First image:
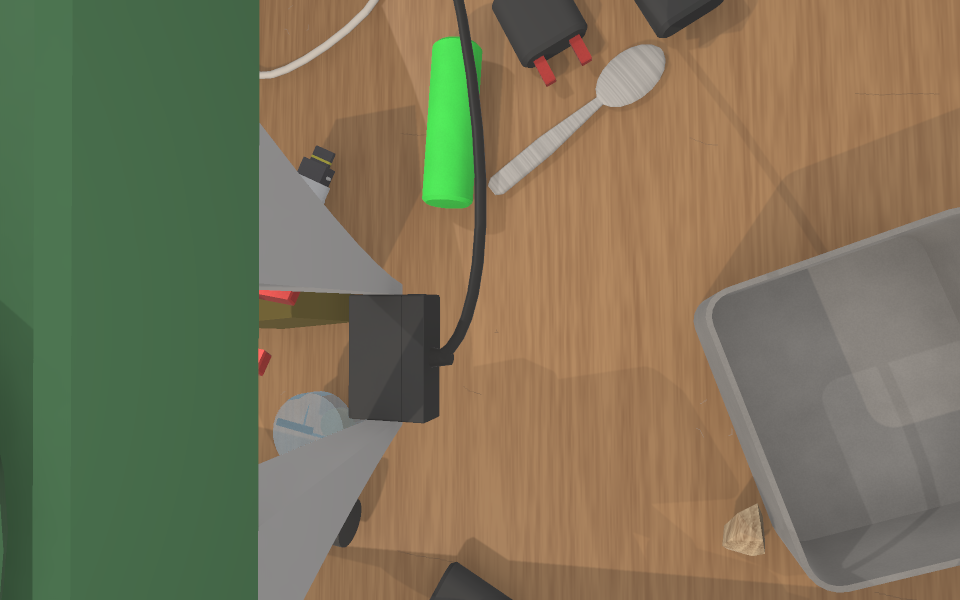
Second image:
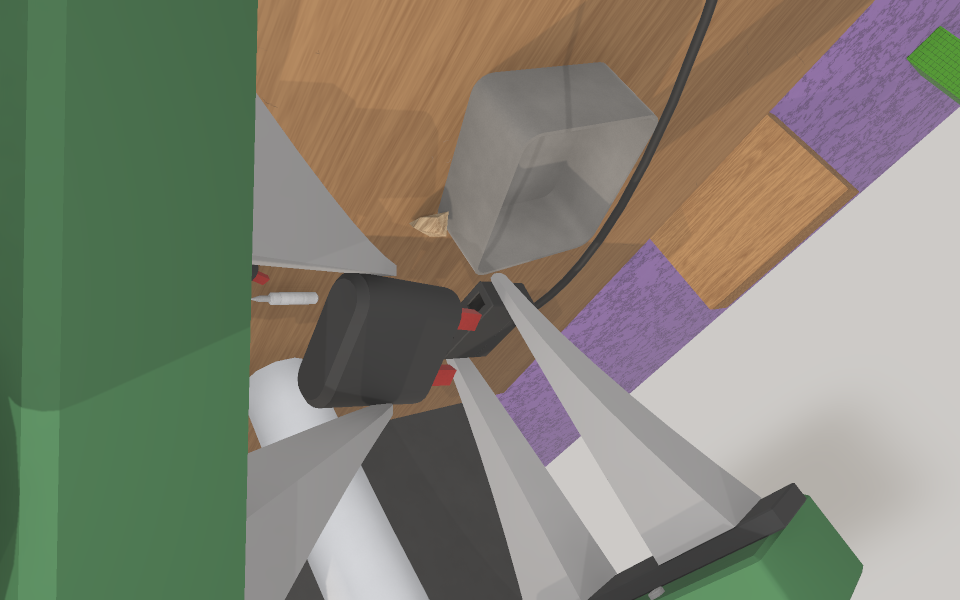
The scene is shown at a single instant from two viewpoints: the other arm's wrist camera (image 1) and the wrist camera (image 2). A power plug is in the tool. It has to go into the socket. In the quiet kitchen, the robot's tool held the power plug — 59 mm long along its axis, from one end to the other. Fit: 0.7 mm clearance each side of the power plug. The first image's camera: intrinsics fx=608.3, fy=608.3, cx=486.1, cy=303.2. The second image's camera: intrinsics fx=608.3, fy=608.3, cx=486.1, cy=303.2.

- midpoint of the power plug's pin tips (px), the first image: (281, 327)
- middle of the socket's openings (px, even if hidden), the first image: (358, 355)
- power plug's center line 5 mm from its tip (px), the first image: (266, 324)
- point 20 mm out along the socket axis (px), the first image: (301, 353)
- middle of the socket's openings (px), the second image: (460, 321)
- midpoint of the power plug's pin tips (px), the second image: (462, 347)
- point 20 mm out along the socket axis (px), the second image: (419, 322)
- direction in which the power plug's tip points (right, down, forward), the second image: [0.61, 0.10, 0.79]
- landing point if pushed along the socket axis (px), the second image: (492, 346)
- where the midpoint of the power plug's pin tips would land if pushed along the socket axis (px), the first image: (325, 328)
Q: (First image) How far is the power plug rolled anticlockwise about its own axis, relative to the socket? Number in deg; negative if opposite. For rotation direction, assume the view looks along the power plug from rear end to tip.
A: 26.5
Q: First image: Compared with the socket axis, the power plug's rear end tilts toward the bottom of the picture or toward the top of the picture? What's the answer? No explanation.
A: up
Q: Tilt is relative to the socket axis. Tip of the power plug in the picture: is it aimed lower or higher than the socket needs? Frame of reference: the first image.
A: lower
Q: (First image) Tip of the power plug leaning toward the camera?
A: No
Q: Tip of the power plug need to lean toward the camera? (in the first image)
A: Yes
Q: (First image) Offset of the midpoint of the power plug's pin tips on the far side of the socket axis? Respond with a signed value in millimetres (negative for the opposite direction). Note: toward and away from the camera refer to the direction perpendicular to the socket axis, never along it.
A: -18
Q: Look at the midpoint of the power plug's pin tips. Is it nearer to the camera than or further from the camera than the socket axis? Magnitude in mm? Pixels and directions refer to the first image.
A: nearer, 18 mm
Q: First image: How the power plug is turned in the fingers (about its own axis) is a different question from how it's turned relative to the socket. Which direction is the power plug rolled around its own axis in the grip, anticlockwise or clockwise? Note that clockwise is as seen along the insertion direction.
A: clockwise
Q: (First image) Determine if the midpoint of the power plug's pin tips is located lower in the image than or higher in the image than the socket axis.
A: higher
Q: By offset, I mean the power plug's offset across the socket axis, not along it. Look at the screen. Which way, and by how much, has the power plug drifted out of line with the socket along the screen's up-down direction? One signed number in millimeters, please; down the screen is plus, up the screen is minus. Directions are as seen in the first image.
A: -8 mm
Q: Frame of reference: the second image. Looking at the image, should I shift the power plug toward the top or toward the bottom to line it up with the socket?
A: Shift it toward the top of the image.
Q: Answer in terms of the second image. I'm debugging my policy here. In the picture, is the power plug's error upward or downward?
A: Downward
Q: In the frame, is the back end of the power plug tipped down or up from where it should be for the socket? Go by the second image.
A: up
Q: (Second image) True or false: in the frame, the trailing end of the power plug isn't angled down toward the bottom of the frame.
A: True
